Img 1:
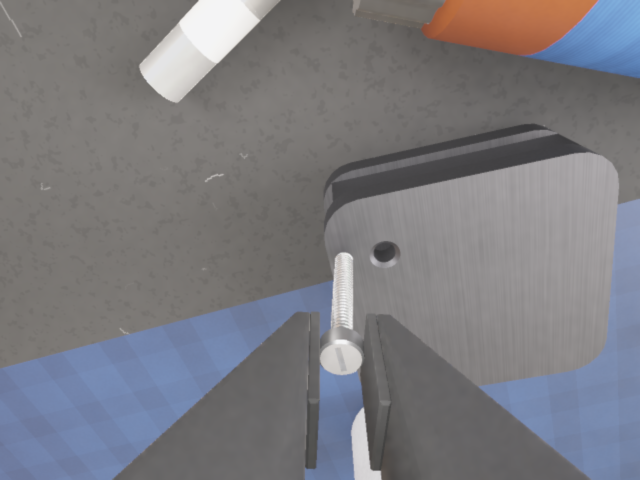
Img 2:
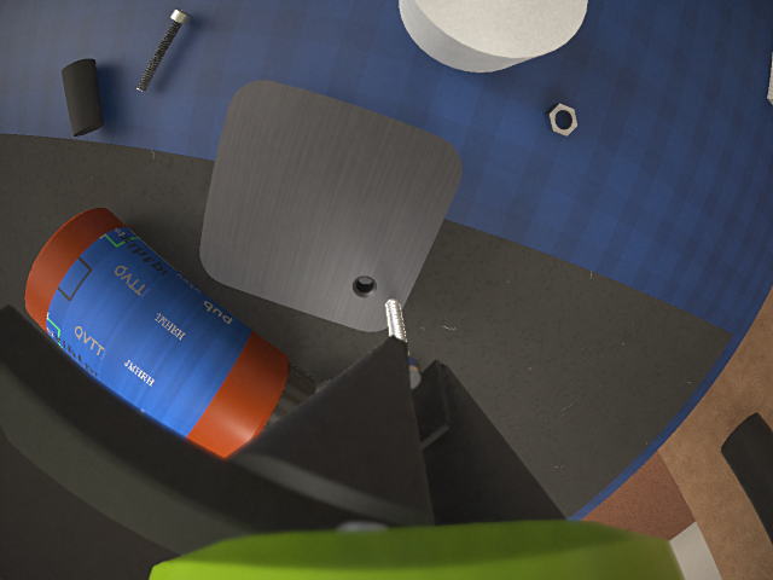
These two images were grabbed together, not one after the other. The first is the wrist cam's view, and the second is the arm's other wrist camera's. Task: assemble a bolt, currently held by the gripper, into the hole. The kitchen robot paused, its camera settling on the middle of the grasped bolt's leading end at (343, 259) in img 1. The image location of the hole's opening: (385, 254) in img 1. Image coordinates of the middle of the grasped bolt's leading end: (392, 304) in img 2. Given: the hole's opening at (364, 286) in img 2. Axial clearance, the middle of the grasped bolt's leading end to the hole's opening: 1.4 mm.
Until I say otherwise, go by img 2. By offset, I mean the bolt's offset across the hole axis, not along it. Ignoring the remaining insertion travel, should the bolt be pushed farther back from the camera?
No.

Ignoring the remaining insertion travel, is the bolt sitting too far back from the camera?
Yes.

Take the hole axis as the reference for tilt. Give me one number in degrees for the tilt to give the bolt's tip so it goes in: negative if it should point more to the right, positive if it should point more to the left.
-3.9°

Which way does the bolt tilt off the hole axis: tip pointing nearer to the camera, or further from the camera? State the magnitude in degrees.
Nearer, 0.3°
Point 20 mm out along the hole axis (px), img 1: (398, 306)
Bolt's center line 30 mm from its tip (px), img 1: (341, 354)
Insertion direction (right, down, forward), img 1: [0.00, -0.46, 0.89]
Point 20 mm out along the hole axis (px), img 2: (359, 326)
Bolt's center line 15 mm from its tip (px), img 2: (397, 335)
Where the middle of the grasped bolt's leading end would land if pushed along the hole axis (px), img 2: (392, 301)
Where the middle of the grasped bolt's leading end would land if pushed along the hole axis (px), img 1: (343, 256)

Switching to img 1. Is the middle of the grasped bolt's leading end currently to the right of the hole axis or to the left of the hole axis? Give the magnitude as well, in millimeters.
Left, 9.3 mm

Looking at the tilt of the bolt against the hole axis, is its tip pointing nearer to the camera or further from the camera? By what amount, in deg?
Nearer, 1.0°
